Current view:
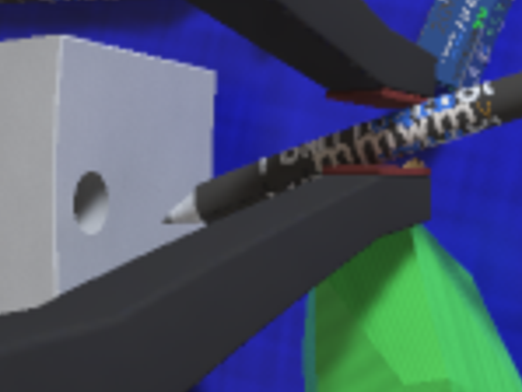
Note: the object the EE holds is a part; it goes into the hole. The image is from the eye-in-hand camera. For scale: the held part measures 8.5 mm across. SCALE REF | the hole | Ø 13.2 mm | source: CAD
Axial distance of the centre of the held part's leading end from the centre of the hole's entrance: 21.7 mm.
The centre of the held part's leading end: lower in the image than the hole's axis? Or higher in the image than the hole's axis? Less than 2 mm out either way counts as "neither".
Lower

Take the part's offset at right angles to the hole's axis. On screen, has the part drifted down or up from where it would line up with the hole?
Down

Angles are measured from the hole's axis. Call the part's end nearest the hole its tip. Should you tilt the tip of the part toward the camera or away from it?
away

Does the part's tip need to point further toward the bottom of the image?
No

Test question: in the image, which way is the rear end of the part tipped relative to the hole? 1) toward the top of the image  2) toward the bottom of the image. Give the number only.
1
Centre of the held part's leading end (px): (162, 221)
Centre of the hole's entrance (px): (91, 202)
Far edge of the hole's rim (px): (108, 203)
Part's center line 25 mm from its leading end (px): (264, 181)
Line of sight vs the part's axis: 61 degrees
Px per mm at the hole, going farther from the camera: 2.6
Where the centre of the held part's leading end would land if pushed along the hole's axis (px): (85, 220)
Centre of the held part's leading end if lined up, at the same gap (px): (168, 202)
